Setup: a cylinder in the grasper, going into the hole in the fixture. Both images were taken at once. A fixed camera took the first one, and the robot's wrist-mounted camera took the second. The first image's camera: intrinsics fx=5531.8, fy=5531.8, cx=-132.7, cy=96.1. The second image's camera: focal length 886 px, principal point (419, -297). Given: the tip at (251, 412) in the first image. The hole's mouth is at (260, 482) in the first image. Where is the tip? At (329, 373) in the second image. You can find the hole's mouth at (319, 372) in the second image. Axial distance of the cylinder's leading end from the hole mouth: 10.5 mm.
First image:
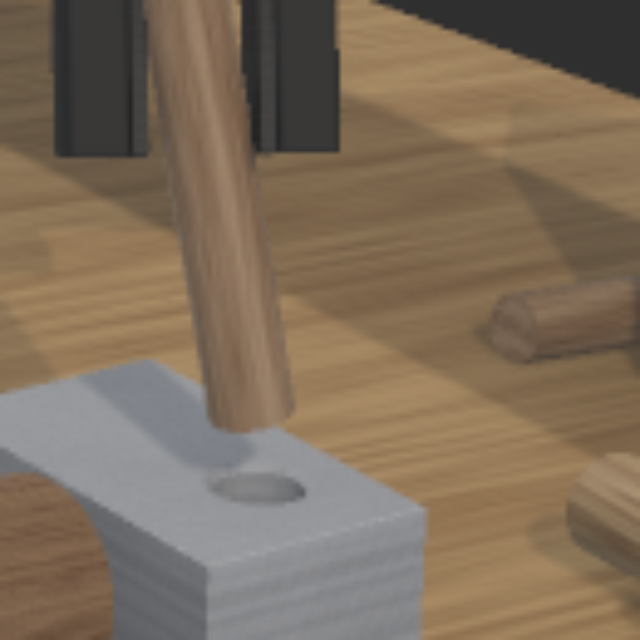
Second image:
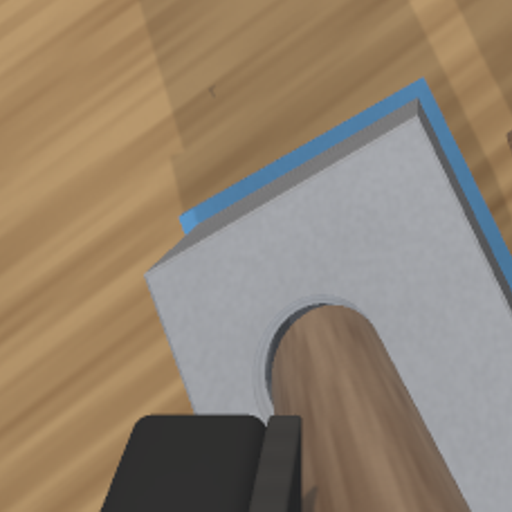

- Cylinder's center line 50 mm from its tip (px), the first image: (189, 24)
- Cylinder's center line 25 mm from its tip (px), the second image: (366, 495)
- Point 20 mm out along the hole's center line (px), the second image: (291, 468)
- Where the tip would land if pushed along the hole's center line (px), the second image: (339, 333)
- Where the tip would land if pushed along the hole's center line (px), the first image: (248, 493)
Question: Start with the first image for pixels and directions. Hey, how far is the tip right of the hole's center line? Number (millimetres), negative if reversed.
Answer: -1.3
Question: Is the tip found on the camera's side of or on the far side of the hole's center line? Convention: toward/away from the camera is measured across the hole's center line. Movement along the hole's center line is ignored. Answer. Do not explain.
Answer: Camera's side
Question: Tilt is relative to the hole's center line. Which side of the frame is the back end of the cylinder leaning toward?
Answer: Left
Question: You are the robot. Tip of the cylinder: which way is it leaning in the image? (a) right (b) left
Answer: a
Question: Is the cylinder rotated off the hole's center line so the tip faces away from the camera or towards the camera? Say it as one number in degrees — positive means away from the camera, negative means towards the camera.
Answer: +5
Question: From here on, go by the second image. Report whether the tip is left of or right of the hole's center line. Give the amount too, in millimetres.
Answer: Right, 0.9 mm
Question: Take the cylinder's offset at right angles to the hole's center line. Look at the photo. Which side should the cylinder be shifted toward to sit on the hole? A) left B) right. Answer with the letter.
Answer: A
